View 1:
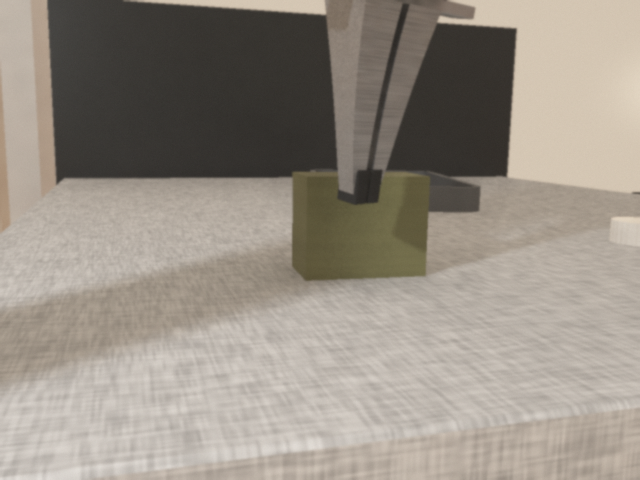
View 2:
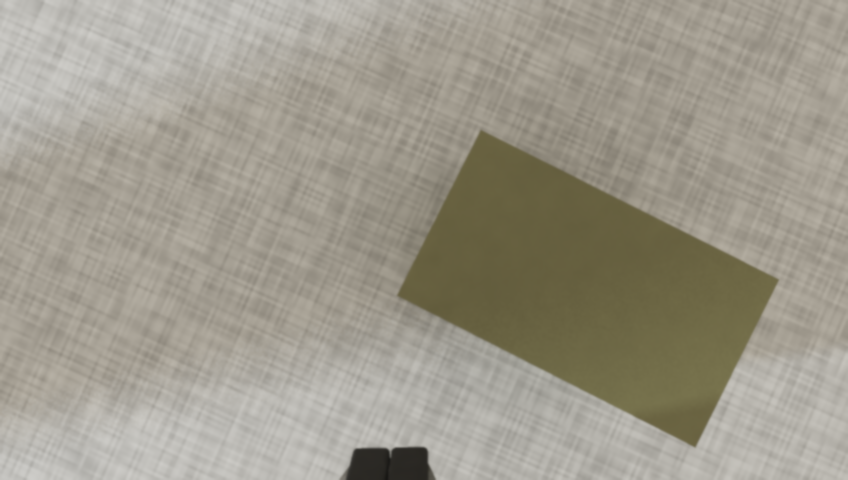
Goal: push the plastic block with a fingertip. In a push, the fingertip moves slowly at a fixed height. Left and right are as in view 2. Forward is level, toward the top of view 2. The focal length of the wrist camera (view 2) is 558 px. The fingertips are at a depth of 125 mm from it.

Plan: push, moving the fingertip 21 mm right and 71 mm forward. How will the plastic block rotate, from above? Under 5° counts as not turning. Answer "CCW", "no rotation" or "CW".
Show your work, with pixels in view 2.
The push goes from (391, 473) to (485, 155).
In view 2, it goes mostly up.
The center of mass is at (556, 280). Projected to the push's height, it's at (575, 284).
The push's line passes left of the center of mass.
Pushing up, left of the center of mass, turns it clockwise.
Answer: CW

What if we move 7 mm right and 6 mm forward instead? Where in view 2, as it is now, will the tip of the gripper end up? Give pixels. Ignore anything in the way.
(421, 447)
